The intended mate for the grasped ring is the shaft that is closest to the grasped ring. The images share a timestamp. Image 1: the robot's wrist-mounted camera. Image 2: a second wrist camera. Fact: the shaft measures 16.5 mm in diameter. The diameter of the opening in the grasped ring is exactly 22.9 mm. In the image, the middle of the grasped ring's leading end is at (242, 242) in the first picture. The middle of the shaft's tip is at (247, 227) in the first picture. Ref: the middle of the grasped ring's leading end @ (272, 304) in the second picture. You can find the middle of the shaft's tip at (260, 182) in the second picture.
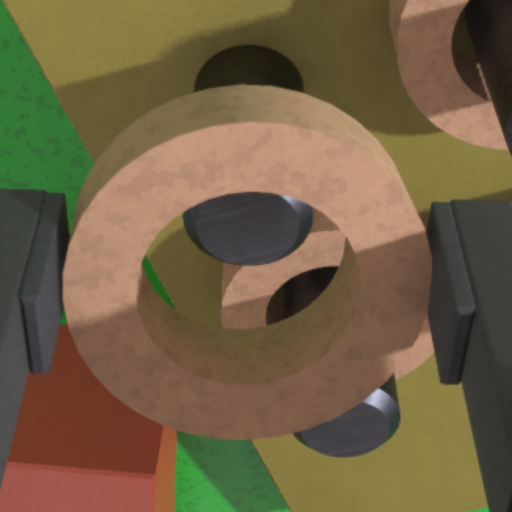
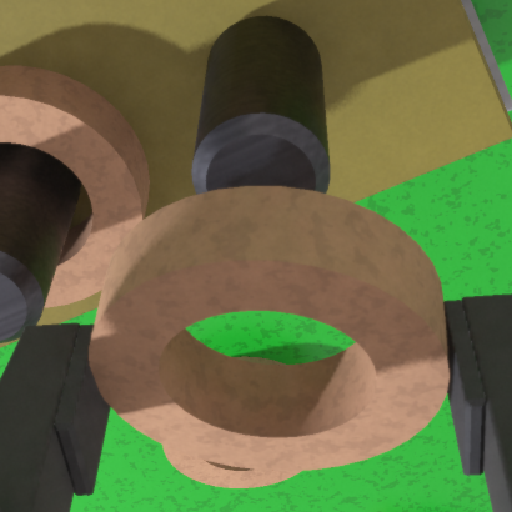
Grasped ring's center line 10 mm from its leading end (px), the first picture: (249, 291)
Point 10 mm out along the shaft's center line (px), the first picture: (247, 283)
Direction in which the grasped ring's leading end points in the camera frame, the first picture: [-0.05, -0.38, 0.92]
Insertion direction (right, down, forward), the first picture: [0.03, -0.56, 0.83]
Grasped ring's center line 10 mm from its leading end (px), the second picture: (266, 379)
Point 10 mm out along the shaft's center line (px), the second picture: (259, 231)
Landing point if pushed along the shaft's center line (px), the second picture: (273, 241)
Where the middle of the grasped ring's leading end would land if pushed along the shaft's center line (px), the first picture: (243, 173)
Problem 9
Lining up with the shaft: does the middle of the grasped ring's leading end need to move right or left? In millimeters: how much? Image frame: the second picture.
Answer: 2 mm left
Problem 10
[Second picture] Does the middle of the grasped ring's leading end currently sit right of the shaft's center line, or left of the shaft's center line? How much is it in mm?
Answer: 2 mm right
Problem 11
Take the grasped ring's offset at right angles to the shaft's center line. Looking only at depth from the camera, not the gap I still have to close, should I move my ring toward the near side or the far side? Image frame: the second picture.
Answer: Toward the near side.
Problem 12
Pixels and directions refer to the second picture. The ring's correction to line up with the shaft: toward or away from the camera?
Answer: Toward
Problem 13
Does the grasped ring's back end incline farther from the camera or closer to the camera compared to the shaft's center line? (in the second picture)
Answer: Farther
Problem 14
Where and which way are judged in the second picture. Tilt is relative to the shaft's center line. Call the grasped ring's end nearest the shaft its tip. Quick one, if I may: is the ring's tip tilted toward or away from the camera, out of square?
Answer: Toward
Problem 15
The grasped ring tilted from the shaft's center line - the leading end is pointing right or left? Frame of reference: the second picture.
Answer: Right
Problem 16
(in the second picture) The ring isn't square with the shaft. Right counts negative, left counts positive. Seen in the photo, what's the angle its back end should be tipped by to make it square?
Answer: -3°
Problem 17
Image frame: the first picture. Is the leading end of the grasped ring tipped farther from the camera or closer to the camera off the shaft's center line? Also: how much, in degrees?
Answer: 12° farther
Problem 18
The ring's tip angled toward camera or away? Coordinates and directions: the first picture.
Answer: away
